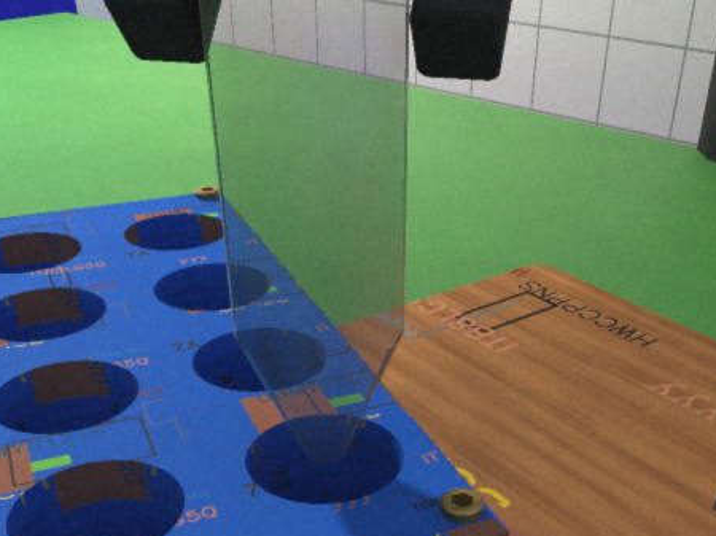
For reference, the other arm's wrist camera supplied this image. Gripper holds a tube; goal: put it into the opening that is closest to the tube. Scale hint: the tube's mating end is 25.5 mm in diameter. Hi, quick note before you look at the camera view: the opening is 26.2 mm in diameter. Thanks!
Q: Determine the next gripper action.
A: It's lined up and straight, so slide it straight in.
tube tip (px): (325, 452)
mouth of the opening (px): (325, 455)
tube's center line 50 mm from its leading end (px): (311, 139)
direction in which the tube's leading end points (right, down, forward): [-0.01, 0.81, 0.59]
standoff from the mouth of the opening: 0.9 mm
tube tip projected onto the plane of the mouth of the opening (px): (325, 456)
